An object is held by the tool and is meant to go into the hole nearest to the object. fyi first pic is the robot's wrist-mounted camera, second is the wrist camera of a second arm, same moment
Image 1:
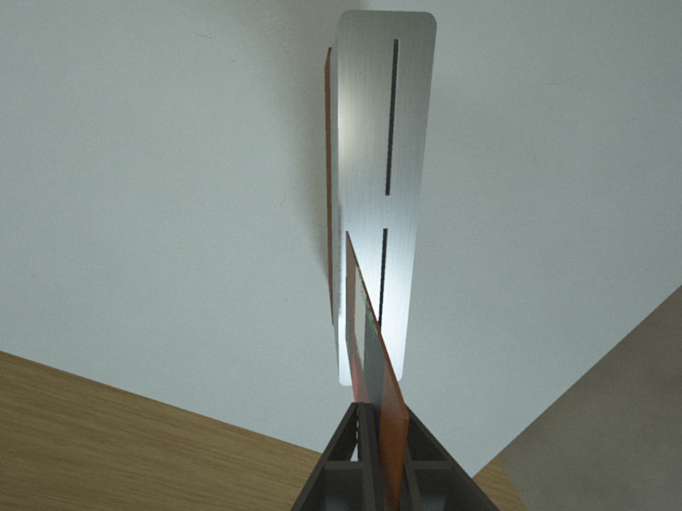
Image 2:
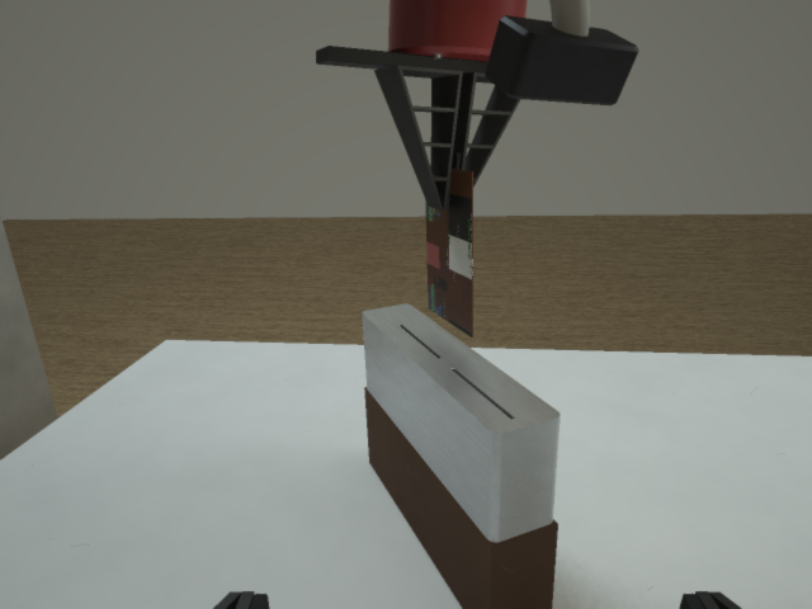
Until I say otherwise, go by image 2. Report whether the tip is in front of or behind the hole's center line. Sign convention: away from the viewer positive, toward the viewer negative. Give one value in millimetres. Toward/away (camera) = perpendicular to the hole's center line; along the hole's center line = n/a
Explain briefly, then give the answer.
Image 2: tip at (449, 322), hole at (418, 340)
Image 1: tip at (346, 288), hole at (382, 283)
Let g be the gap along the axis, d the offset away from image 2's camera, and s the offset to the right in image 2
s ≈ 17.6 mm
In image 2 it looks 9.7 mm out along the axis: 0.92 g + 0.39 d - 0.01 s = 9.7
In image 1 it looks -15.3 mm across the axis (right is positive): -0.76 d - 0.65 s = -15.3
Solving: g = 8.6 mm, d = 5.1 mm
=> 5.1

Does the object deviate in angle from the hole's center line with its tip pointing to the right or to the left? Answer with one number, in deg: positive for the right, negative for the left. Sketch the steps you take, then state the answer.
Tip at (449, 322)
50 mm back along its center line: (447, 236)
If it were straight, that would be at (448, 236)
The difference has a component of 0.6 px to the left
At about 1.85 px/mm, that's 0.6 / 1.85 = 0.3 mm
Its back end leans asin(0.3 / 50) = 0° that way
=> 0
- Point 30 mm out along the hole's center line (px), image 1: (398, 320)
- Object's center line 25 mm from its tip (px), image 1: (353, 322)
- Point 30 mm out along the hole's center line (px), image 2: (417, 290)
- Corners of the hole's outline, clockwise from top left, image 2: (399, 325), (401, 324), (441, 357), (438, 357)
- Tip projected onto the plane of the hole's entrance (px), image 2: (449, 336)
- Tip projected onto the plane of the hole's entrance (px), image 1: (344, 279)
